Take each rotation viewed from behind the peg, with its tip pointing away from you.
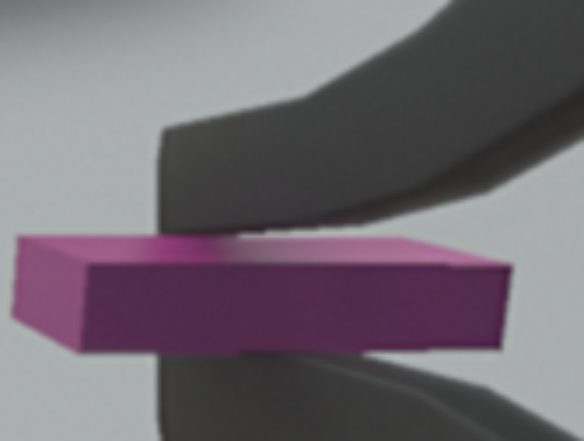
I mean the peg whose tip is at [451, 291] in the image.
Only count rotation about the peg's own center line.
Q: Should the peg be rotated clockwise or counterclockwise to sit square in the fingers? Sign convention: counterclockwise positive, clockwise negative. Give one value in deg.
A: 11
